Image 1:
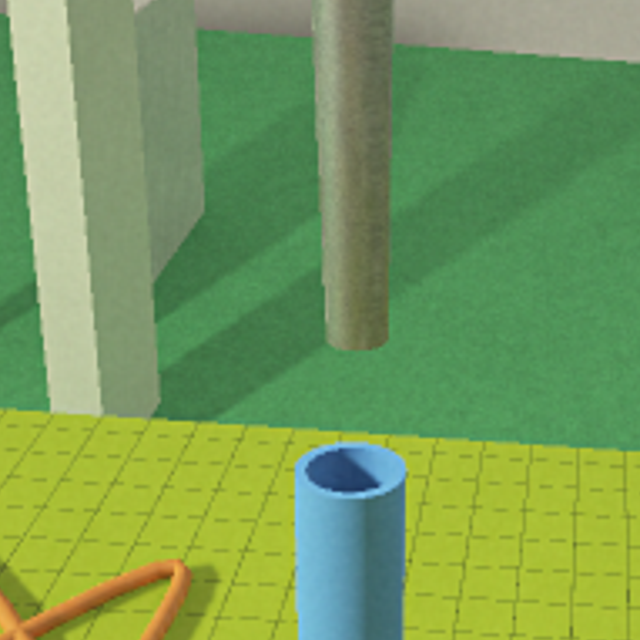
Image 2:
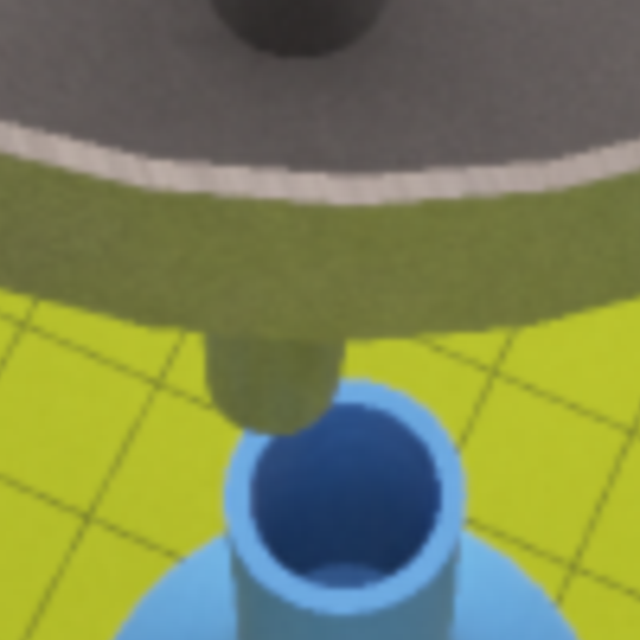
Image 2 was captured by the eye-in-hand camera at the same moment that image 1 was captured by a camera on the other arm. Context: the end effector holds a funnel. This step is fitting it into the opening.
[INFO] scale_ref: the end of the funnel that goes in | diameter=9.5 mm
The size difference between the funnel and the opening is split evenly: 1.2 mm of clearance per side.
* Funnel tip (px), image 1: (357, 338)
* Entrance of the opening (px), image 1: (350, 469)
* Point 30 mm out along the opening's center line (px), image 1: (350, 261)
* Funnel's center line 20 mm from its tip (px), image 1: (355, 184)
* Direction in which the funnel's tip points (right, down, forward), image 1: [-0.06, 0.91, 0.41]
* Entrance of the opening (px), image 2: (345, 494)
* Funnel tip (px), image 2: (272, 371)
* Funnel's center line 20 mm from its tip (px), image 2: (281, 231)
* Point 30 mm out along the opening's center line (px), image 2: (345, 316)
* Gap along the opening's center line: 21.2 mm
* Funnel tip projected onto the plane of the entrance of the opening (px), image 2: (279, 491)
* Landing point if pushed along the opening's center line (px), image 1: (357, 484)
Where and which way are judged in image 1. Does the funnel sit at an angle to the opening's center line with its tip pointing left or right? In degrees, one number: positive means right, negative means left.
0.8
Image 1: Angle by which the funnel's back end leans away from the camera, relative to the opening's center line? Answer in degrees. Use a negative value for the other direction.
2.2
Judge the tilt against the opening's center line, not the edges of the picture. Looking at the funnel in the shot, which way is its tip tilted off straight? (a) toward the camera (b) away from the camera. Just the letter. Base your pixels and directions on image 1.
a
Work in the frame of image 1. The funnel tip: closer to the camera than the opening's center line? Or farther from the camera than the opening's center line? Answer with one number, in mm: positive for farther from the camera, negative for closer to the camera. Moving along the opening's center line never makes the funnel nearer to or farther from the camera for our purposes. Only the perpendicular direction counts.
-3.9
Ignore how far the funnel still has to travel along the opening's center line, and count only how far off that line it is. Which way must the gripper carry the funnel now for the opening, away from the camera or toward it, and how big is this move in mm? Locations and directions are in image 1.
Away from the camera, 3.9 mm.
